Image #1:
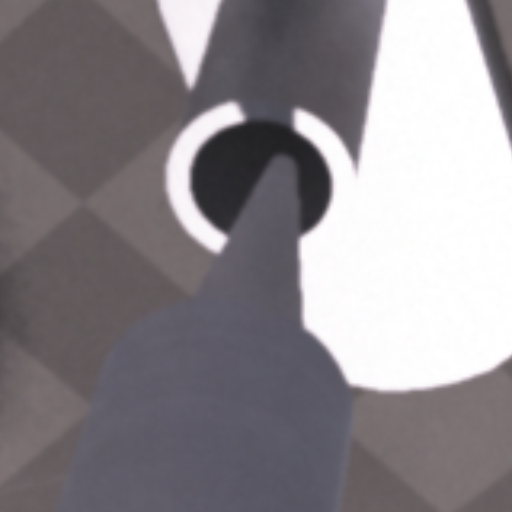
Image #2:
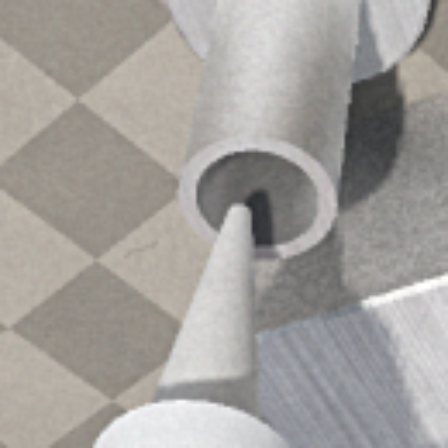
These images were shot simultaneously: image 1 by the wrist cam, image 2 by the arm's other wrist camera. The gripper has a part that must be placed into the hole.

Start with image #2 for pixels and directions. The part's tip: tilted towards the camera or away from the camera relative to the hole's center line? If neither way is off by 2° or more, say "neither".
neither

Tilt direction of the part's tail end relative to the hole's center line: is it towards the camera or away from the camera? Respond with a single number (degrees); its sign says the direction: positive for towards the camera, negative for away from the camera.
-0.2

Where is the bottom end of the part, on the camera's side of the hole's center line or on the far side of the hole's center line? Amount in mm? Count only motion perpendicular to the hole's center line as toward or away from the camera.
far side, 1.8 mm

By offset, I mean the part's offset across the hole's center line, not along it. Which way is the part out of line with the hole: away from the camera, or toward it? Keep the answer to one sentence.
It is out of line away from the camera.
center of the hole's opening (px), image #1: (261, 184)
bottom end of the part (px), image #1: (282, 167)
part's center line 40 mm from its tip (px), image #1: (208, 480)
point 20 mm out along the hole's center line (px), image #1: (226, 326)
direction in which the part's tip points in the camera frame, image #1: [0.00, -0.48, 0.88]
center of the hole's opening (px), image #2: (257, 199)
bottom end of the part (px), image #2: (239, 213)
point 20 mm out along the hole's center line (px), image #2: (232, 353)
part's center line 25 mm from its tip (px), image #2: (206, 411)
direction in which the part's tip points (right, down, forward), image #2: [0.01, -0.68, 0.73]
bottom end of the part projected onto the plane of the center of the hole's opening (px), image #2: (239, 212)
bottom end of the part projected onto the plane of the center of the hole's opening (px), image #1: (283, 166)
